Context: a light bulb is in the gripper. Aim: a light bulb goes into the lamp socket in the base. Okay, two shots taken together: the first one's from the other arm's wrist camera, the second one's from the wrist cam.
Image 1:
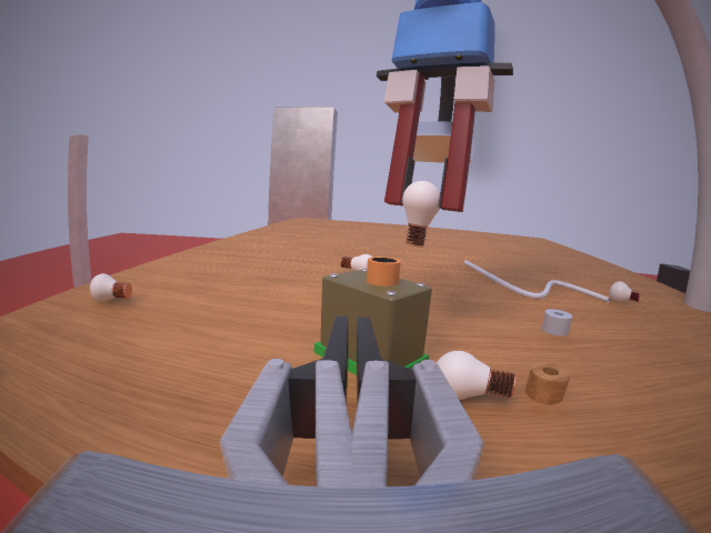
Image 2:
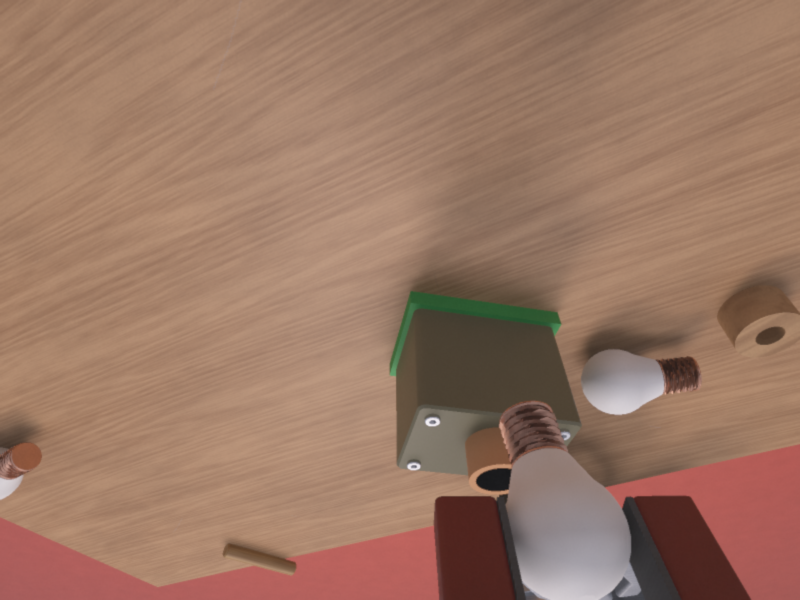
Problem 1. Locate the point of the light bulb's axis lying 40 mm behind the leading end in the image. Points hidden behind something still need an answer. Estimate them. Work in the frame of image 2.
(580, 585)
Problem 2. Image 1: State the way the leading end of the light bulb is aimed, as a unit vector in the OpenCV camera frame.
[-0.15, 0.97, 0.21]
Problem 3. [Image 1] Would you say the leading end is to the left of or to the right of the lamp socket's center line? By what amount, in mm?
Right, 17.7 mm
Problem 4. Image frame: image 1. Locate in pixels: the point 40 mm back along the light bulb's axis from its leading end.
(424, 185)
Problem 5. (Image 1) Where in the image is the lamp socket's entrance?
(384, 259)
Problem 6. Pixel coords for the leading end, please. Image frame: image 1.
(414, 245)
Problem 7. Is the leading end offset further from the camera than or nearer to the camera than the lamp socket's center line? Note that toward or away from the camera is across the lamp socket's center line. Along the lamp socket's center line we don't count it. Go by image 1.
Further
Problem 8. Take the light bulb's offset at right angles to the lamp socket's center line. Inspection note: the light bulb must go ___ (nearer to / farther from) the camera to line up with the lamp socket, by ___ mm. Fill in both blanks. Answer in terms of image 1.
Nearer to, 36.3 mm
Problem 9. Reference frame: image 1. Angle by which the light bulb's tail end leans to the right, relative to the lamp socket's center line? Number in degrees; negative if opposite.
+5
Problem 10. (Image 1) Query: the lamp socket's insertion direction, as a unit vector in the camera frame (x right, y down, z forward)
[-0.06, 0.98, 0.21]
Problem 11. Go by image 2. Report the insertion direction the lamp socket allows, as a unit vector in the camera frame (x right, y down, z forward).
[0.00, -0.68, 0.74]
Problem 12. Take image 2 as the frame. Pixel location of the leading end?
(525, 416)
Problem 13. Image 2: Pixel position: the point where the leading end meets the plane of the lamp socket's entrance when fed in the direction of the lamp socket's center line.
(522, 401)
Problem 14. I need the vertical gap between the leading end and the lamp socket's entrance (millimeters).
4.7 mm
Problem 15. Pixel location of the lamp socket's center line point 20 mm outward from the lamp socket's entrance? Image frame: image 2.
(509, 546)
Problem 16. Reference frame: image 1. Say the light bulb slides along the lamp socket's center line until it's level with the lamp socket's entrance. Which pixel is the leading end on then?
(413, 252)
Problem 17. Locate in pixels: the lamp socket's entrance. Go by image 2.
(499, 480)
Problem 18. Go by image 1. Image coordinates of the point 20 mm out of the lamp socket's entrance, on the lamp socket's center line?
(386, 224)
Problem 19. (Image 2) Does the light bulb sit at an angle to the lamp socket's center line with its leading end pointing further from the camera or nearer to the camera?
Further
